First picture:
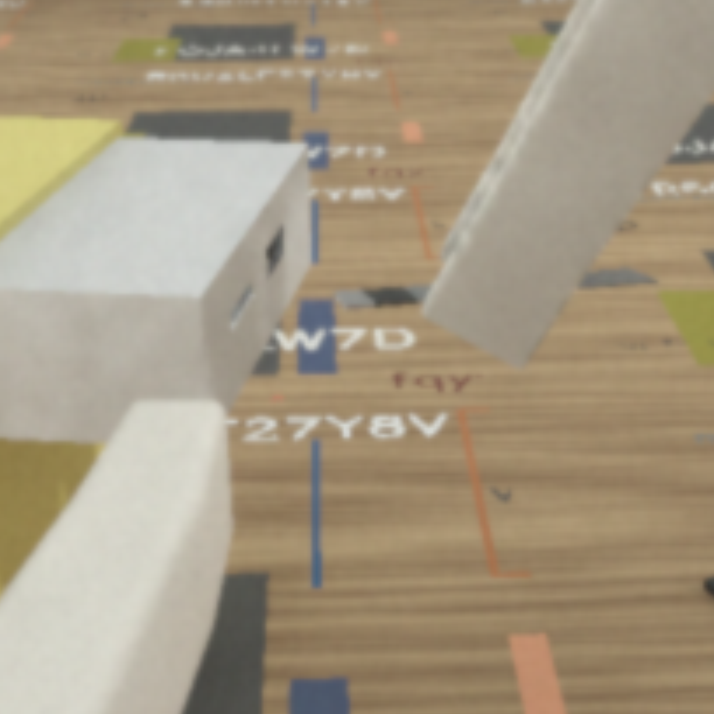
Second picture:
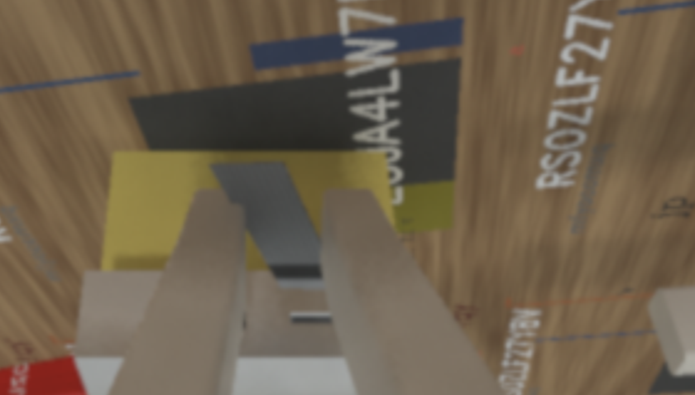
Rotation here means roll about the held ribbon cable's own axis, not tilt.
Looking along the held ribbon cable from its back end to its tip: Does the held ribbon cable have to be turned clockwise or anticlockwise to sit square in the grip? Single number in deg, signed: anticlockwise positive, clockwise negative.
+11

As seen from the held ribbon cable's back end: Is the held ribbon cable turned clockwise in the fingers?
yes

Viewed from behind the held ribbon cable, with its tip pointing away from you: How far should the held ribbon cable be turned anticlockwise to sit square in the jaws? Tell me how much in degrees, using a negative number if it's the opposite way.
+11

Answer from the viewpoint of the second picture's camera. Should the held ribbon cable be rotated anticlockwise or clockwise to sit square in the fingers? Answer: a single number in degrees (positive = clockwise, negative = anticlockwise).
-11
